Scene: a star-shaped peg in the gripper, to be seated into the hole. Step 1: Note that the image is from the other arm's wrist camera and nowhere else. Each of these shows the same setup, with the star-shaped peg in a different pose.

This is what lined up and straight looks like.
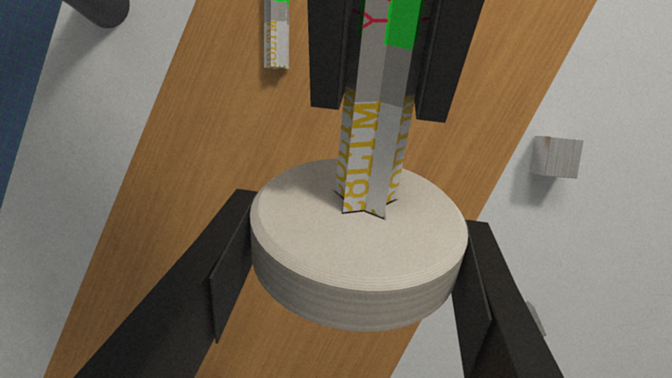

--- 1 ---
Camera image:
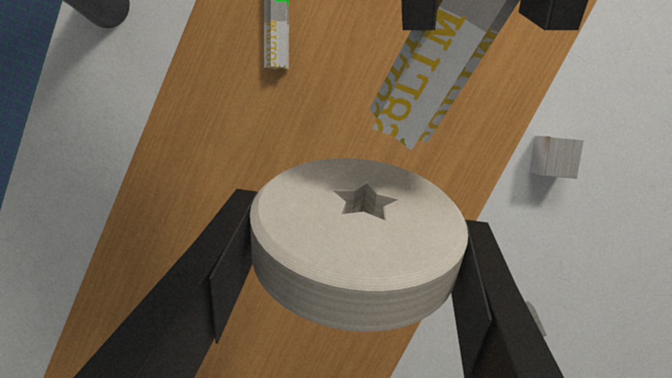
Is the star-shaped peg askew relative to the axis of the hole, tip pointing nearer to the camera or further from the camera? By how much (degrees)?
1° further
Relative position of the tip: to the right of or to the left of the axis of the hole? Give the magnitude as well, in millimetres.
5.7 mm right
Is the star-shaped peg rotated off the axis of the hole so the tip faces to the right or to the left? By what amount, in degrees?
20° left
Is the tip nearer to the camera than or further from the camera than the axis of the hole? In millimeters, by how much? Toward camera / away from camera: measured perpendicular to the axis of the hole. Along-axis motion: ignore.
2.6 mm further
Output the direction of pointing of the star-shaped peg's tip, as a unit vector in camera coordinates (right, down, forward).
[-0.40, 0.74, 0.54]
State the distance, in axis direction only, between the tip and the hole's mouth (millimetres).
22.0

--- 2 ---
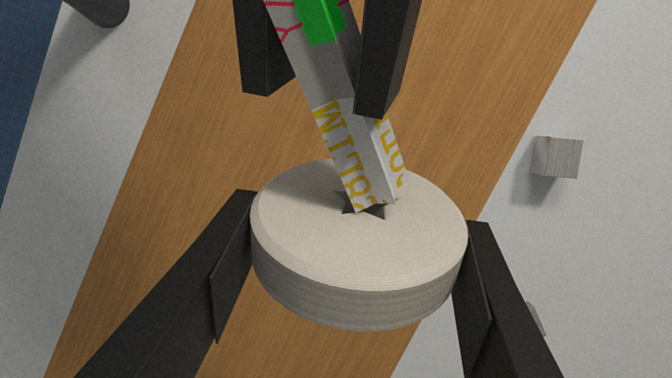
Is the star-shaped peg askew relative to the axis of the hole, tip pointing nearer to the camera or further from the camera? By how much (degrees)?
5° further
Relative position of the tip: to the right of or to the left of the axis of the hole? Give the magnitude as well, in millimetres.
3.2 mm right
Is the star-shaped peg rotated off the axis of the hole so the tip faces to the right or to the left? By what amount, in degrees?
25° right
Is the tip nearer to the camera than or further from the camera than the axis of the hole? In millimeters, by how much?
0.7 mm nearer
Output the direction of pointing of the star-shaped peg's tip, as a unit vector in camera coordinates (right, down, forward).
[0.35, 0.79, 0.51]
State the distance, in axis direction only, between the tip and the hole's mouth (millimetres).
3.8

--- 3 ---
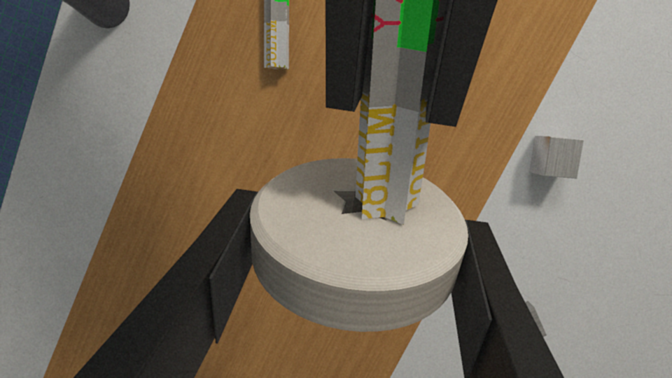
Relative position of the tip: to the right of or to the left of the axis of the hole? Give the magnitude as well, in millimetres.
6.1 mm right
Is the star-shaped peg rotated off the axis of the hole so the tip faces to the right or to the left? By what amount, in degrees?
3° right
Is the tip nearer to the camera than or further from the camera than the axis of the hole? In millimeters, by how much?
2.6 mm nearer
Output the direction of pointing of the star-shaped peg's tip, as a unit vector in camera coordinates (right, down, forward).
[-0.02, 0.85, 0.53]
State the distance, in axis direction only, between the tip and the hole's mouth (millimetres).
0.7

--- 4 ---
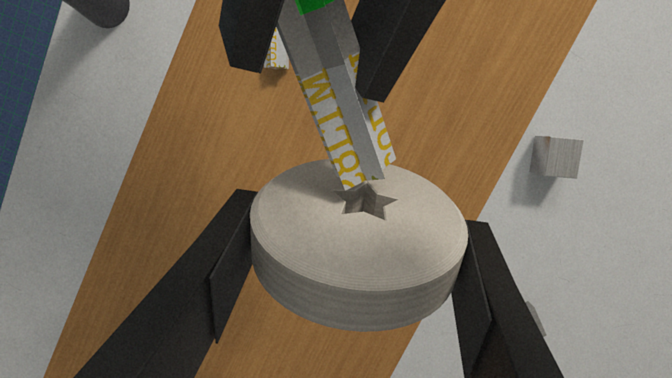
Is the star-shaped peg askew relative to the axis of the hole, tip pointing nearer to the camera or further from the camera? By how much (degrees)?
2° nearer
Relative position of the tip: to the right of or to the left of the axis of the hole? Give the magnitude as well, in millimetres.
0.9 mm left
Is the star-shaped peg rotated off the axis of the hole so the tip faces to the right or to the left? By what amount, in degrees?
25° right
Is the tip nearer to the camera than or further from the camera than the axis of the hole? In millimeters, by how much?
2.3 mm further
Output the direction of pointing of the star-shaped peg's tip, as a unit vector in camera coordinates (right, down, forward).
[0.34, 0.84, 0.42]
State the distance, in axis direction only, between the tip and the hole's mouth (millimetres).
7.8

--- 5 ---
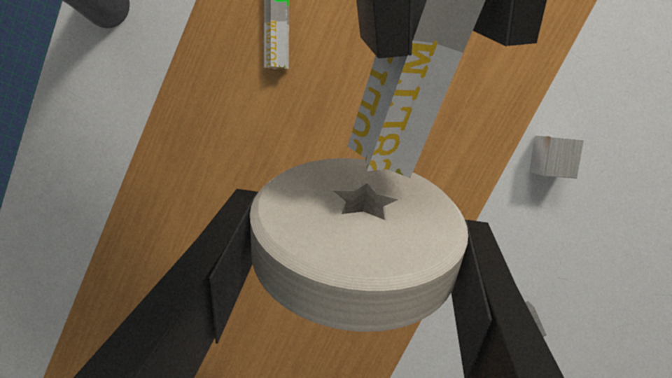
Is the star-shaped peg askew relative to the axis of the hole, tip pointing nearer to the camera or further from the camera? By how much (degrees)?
0°
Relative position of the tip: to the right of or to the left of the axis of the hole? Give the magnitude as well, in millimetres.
3.1 mm right
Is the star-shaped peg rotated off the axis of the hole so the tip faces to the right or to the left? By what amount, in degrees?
10° left
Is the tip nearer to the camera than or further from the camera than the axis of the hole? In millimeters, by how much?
5.2 mm nearer
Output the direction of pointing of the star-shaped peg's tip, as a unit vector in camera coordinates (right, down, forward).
[-0.25, 0.80, 0.54]
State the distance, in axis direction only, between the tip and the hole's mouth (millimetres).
16.8

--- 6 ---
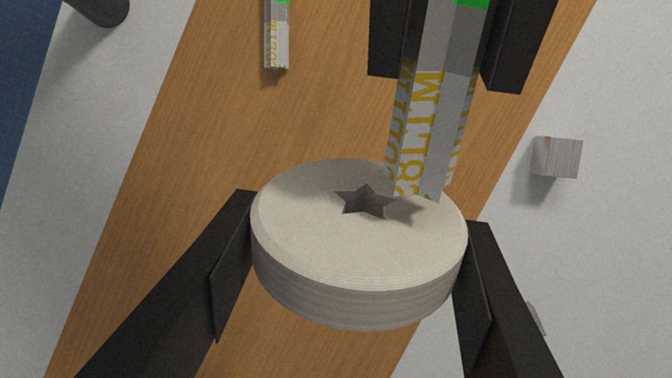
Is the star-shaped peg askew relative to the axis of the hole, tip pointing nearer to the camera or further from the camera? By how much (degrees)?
0°
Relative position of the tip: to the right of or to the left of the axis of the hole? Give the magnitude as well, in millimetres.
13.0 mm right
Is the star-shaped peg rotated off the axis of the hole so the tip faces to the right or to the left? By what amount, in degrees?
0°
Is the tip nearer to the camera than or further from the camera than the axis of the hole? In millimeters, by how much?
4.5 mm nearer
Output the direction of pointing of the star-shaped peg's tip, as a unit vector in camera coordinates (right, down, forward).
[-0.08, 0.84, 0.53]
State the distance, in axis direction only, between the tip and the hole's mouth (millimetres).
10.6

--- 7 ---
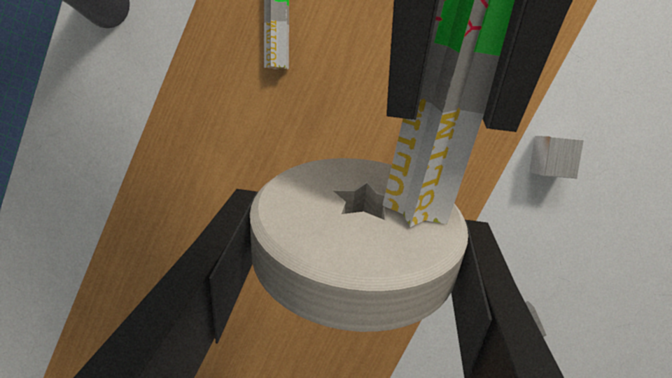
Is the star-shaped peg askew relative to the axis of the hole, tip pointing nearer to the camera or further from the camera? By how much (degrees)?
3° nearer
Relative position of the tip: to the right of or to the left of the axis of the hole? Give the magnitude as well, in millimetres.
14.6 mm right
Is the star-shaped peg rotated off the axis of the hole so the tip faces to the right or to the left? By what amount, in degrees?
3° left
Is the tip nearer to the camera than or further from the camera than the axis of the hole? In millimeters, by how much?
1.6 mm nearer
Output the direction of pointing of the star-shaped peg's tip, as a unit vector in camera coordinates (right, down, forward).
[-0.14, 0.86, 0.50]
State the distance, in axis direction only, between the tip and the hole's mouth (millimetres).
0.8
